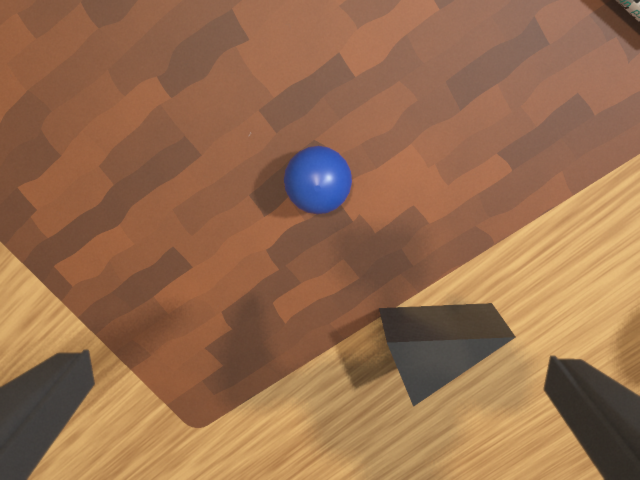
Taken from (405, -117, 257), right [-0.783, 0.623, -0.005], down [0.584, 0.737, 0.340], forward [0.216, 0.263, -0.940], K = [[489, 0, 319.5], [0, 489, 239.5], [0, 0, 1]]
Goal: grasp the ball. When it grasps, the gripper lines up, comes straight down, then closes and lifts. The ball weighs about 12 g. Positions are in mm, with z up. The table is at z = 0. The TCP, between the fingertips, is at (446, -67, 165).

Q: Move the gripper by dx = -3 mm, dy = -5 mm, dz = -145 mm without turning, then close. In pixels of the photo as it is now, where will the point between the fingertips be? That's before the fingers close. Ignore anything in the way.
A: (319, 187)

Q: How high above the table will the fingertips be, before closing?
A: 20 mm

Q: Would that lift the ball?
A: Yes.

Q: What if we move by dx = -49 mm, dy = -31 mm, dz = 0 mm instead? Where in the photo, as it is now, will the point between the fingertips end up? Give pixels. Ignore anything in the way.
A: (424, 113)

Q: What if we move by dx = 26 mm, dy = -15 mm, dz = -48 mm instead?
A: (227, 291)

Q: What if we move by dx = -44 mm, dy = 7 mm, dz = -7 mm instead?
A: (495, 267)

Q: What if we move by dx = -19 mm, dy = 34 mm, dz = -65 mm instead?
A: (422, 297)

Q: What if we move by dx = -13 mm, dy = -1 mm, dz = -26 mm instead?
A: (356, 284)

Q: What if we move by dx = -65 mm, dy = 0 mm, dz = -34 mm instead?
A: (520, 157)

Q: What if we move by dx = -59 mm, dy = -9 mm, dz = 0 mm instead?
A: (532, 171)
